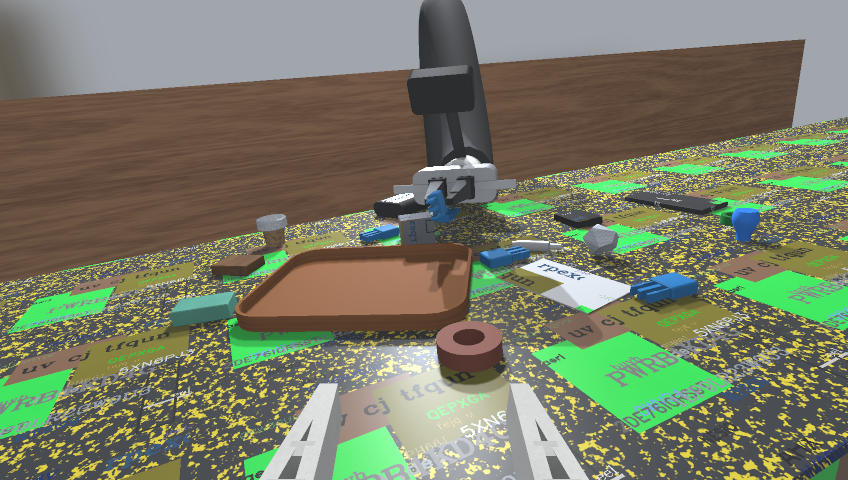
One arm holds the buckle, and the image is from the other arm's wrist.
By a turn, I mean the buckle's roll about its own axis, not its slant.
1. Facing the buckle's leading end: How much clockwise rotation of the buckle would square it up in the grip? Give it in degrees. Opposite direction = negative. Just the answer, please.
+15
